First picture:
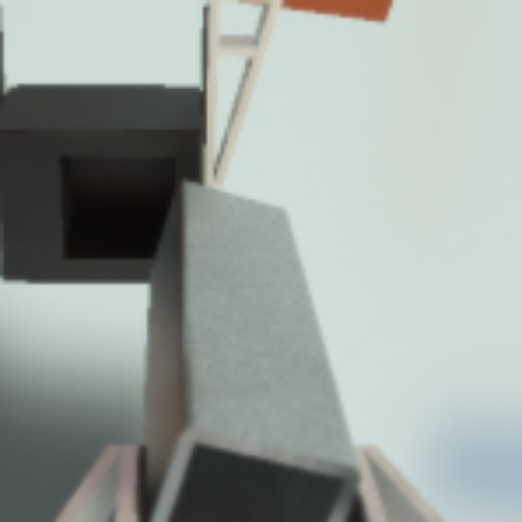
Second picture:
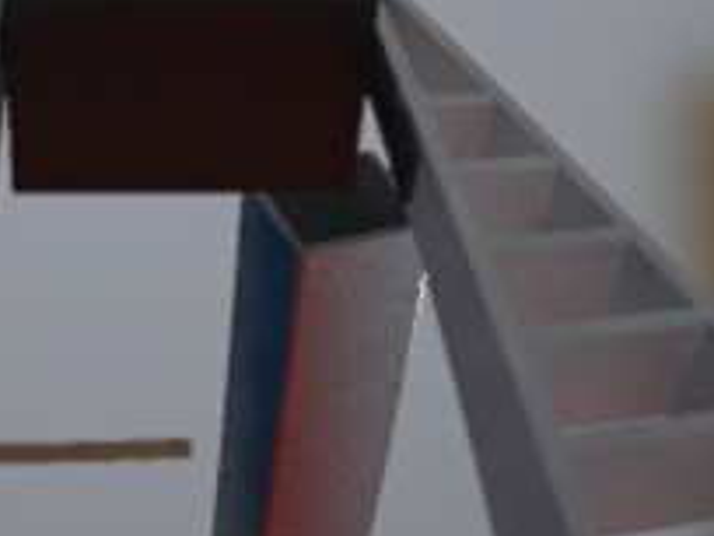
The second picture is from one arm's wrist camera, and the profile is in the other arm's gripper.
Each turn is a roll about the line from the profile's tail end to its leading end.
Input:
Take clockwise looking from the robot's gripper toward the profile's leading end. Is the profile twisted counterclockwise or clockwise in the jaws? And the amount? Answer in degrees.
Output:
16 degrees clockwise
